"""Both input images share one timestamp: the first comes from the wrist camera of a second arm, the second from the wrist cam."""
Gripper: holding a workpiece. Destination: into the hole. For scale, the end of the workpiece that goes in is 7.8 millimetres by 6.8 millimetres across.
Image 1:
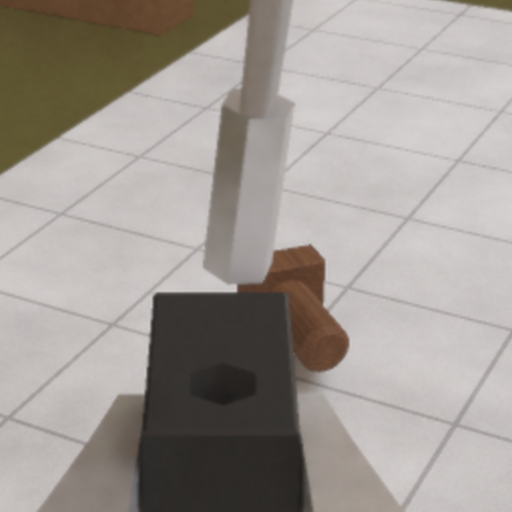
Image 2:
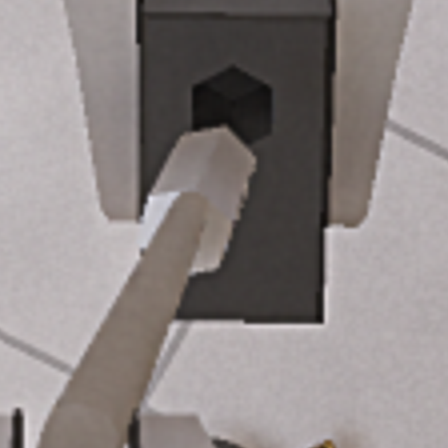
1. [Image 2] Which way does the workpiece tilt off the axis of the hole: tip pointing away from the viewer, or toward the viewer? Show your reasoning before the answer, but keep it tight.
Tip at (213, 167)
50 mm back along its center line: (124, 359)
If it were straight, that would be at (202, 399)
The difference has a component of 35.0 px toward the viewer
At about 13.64 px/mm, that's 35.0 / 13.64 = 2.6 mm
Its rear end leans asin(2.6 / 50) = 3° that way, so its tip points away from the viewer
Final answer: away
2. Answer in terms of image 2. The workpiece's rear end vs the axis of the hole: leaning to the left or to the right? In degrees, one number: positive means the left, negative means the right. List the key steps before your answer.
Tip at (213, 167)
50 mm back along its center line: (124, 359)
If it were straight, that would be at (202, 399)
The difference has a component of 78.7 px to the left
At about 14.68 px/mm, that's 78.7 / 14.68 = 5.4 mm
Its rear end leans asin(5.4 / 50) = 6° that way, so its tip points to the right
Final answer: +6
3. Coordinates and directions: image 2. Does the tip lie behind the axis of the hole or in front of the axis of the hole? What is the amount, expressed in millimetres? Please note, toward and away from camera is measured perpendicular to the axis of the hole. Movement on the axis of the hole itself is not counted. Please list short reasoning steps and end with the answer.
Image 2: tip at (213, 167), hole at (232, 109)
Image 1: tip at (236, 267), hole at (222, 383)
Let g be the gap along the axis, d the offset away from image 2's camera, and s the offset to the right in image 2
s ≈ -1.5 mm
In image 2 it looks 4.9 mm out along the axis: 0.3 g + 0.95 d + 0.01 s = 4.9
In image 1 it looks 12.4 mm out along the axis: 0.83 g + 0.56 d + 0.01 s = 12.4
Solving: g = 14.6 mm, d = 0.6 mm
Final answer: 0.6 mm behind
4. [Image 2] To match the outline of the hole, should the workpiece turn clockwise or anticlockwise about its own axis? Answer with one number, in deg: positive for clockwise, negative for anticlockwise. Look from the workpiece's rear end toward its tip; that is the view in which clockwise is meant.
-15
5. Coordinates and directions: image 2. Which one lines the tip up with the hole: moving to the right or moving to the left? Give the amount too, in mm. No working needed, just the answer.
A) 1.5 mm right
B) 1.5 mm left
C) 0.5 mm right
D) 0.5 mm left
A
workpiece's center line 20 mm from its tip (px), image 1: (258, 100)
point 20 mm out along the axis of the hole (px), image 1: (223, 225)
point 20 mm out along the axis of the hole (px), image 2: (230, 181)
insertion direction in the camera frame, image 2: [0.07, -0.26, 0.96]
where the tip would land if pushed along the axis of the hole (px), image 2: (215, 116)
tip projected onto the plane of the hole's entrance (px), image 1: (236, 380)
